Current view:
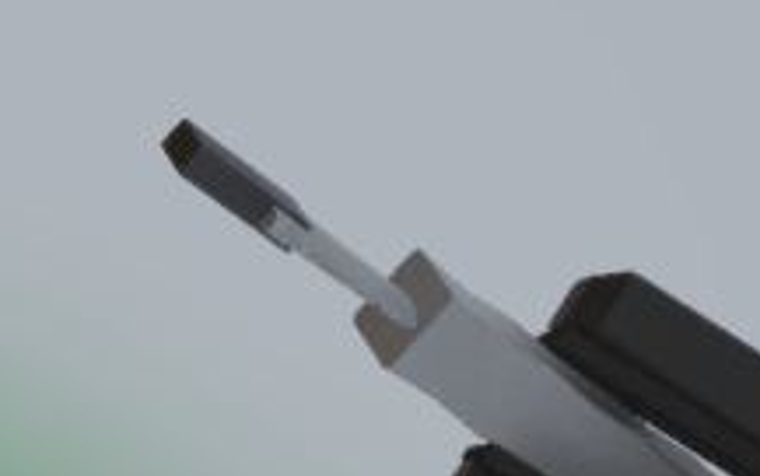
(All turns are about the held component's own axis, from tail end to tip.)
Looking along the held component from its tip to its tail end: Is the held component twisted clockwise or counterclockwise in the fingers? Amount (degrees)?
Clockwise, 19 deg
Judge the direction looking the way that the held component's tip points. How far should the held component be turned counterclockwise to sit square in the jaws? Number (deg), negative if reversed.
-19
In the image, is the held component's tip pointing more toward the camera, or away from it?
Toward
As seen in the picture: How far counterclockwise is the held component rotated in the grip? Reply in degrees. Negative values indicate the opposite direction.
-19
